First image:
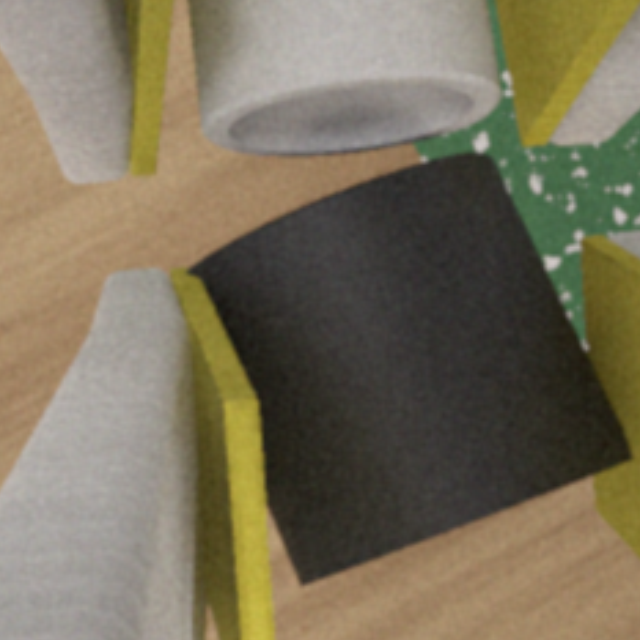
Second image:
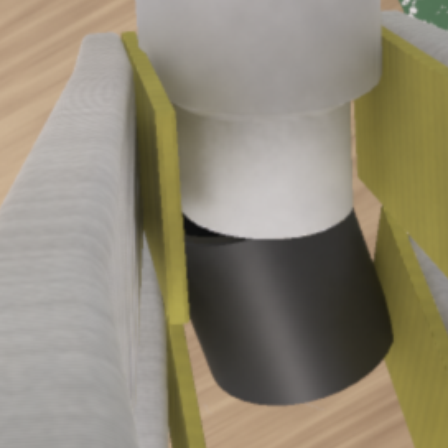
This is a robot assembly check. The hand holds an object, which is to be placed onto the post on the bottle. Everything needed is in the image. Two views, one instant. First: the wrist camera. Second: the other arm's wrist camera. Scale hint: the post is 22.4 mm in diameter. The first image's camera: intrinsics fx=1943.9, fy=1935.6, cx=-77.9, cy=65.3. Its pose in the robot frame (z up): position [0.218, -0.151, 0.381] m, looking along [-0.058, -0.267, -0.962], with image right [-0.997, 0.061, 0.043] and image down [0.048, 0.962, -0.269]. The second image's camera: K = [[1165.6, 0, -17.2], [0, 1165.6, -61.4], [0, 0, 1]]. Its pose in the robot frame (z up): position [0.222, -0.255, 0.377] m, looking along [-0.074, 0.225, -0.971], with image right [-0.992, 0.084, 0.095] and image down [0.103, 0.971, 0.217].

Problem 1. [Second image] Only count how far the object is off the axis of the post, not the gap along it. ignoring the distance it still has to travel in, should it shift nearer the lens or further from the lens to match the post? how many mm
nearer the lens, 14.4 mm
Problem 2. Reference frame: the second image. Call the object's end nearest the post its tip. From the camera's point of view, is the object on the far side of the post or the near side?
The far side
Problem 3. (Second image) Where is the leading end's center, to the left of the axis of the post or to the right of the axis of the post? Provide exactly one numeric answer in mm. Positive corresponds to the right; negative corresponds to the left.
-2.8
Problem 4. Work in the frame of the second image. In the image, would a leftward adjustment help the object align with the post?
No
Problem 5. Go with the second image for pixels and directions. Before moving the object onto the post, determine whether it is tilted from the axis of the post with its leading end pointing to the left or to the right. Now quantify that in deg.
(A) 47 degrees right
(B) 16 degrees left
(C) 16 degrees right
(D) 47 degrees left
B
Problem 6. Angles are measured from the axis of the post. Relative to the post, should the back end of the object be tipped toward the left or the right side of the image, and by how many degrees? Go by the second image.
Toward the left side, 16 degrees
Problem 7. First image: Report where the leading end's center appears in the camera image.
[331, 222]
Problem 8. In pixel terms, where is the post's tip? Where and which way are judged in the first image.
[350, 119]
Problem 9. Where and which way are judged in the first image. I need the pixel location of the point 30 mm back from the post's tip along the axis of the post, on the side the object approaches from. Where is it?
[404, 524]
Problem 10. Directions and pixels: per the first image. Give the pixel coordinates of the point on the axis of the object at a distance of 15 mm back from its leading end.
[408, 393]
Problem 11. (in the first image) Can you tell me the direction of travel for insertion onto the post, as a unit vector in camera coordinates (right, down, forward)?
[-0.06, -0.95, 0.30]
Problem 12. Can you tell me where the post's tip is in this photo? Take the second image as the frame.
[263, 201]
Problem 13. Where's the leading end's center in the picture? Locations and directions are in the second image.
[242, 190]
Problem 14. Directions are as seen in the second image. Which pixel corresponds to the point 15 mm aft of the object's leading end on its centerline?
[276, 280]
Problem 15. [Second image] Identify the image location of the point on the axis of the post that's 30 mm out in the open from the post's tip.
[273, 408]
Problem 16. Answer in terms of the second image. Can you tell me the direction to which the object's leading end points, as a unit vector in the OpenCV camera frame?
[-0.37, -0.91, -0.18]
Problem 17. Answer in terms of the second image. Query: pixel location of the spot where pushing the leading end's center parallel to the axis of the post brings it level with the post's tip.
[241, 159]
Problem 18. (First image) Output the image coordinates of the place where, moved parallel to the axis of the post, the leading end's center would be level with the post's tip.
[324, 167]
